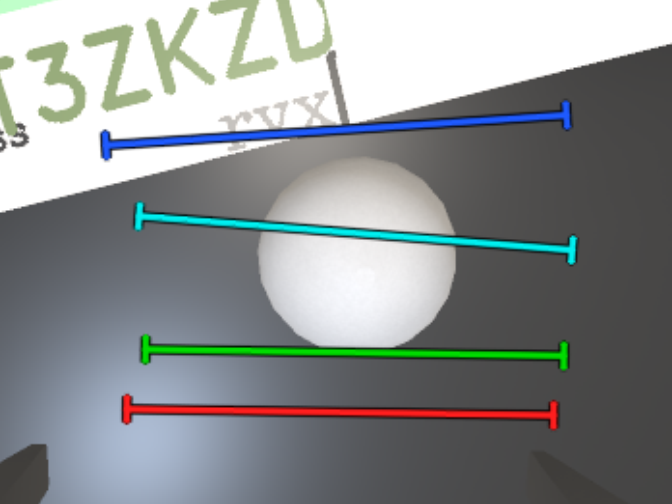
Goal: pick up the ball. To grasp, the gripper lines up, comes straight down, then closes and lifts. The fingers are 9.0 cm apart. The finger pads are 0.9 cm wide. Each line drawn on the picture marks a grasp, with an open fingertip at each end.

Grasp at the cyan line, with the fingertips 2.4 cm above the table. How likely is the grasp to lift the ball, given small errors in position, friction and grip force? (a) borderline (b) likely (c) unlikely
b
